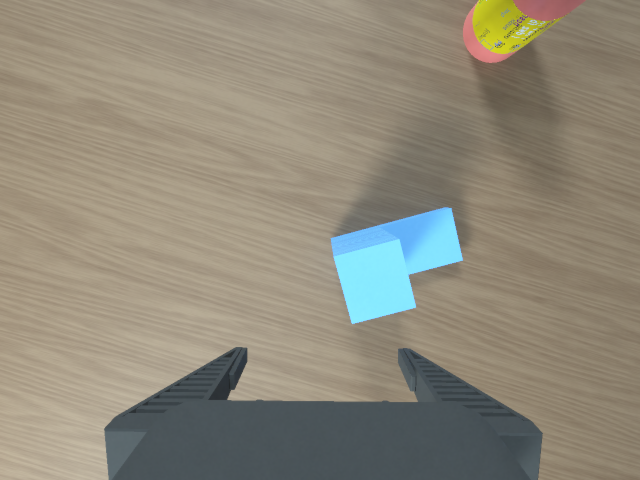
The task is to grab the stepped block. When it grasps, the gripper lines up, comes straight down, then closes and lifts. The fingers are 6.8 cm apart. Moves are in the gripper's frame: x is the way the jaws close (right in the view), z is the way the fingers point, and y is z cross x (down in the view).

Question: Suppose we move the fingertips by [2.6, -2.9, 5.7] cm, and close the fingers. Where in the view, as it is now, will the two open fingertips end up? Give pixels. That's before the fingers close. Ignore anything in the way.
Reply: [309, 264] and [422, 265]

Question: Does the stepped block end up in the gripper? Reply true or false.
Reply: true

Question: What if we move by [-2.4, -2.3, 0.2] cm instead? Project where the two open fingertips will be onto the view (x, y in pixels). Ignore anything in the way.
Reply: [194, 304] and [345, 305]

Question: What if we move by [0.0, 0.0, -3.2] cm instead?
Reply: [228, 394] and [416, 396]

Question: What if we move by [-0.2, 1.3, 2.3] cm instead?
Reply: [253, 357] and [383, 358]

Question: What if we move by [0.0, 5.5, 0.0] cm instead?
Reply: [250, 462] and [393, 464]

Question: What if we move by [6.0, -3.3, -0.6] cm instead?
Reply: [384, 288] and [546, 289]

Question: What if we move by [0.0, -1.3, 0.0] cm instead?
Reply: [246, 326] and [398, 328]

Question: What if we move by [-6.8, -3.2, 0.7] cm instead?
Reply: [103, 281] and [249, 282]
